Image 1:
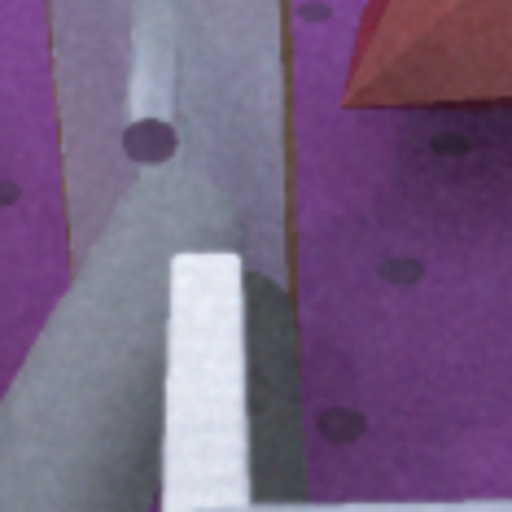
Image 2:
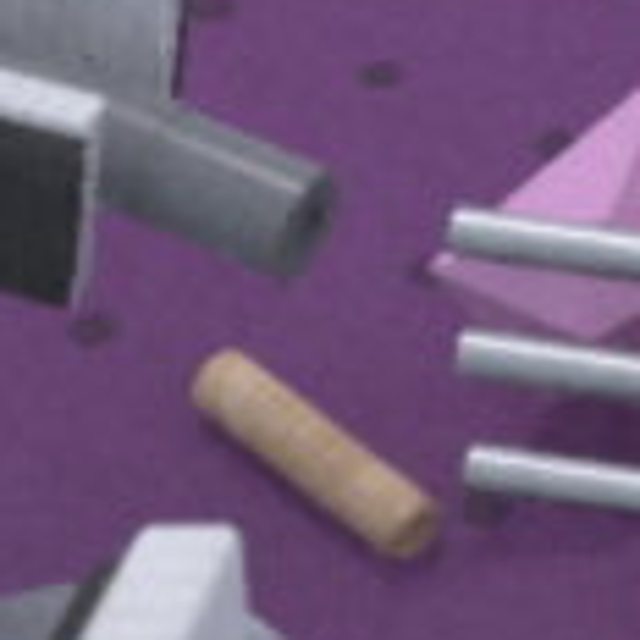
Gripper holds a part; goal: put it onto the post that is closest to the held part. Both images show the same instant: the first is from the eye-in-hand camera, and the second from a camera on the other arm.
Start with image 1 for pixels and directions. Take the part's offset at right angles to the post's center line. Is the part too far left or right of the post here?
right
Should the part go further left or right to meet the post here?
left
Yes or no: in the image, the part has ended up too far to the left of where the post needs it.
No
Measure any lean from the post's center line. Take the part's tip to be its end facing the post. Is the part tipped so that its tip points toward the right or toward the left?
Its tip points toward the right.
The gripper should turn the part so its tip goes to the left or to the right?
So the tip goes to the left.
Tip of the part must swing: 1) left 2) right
1
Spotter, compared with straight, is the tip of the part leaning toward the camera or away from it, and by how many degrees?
Away from the camera, 5.0°
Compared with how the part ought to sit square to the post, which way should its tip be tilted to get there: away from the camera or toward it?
Toward it
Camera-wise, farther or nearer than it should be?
Nearer
